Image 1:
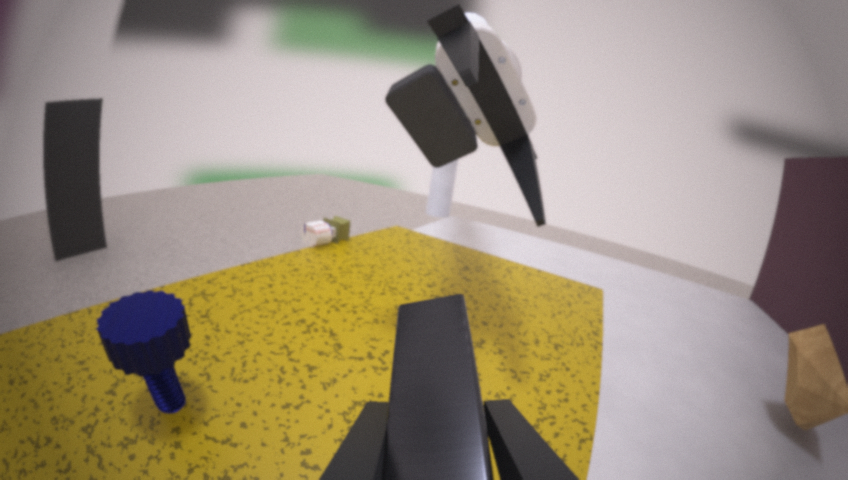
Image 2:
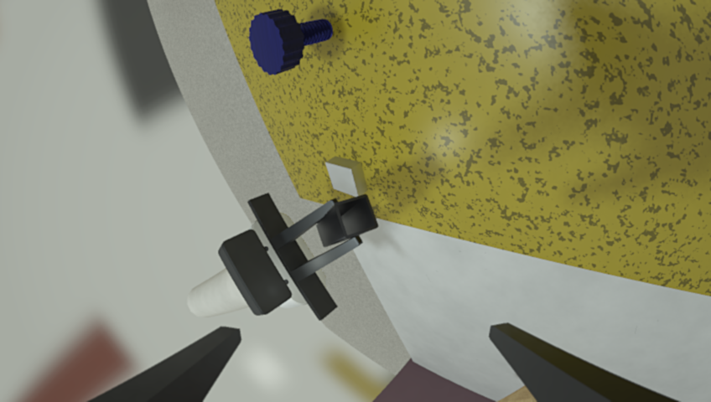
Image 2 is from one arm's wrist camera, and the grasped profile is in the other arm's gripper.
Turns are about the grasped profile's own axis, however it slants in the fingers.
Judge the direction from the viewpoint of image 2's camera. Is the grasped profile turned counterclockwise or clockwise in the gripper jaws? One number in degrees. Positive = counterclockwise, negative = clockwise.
-12.8

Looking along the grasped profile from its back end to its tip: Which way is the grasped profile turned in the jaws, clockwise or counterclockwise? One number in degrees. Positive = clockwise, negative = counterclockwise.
-12.8
